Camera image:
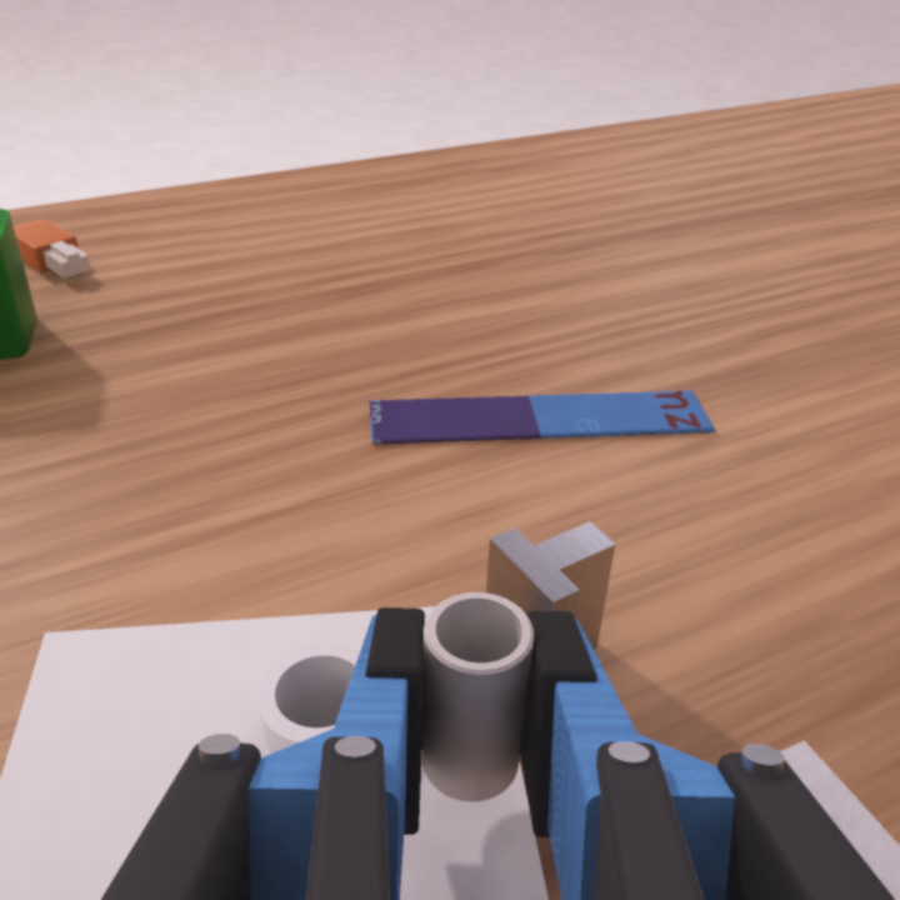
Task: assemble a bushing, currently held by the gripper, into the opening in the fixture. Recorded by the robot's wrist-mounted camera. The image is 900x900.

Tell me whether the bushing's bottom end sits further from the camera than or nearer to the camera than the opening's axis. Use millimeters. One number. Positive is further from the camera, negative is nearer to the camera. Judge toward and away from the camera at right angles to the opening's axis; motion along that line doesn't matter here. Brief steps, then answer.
Tip at (470, 758), opening at (320, 690)
Gap along the axis ≈ 2.0 mm
Pushed straight in, it lands at (470, 765)
Its miss has a component of 79.9 px nearer to the camera
Scale that way ≈ 4.69 px/mm
Offset = 79.9 / 4.69 = 17.0 mm
Final answer: -17.0
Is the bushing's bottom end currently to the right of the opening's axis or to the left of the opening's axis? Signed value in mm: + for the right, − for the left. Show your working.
Tip at (470, 758), opening at (320, 690)
Gap along the axis ≈ 2.0 mm
Pushed straight in, it lands at (470, 765)
Its miss has a component of 148.3 px to the right
Scale that way ≈ 5.67 px/mm
Offset = 148.3 / 5.67 = 26.2 mm
Final answer: 26.2
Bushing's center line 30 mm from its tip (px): (478, 636)
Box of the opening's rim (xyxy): [274, 655, 366, 728]
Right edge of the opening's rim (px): (366, 689)
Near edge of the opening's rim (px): (318, 728)
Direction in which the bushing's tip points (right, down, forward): [-0.03, 0.81, 0.59]
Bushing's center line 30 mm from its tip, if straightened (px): (478, 636)
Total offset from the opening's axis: 31.2 mm
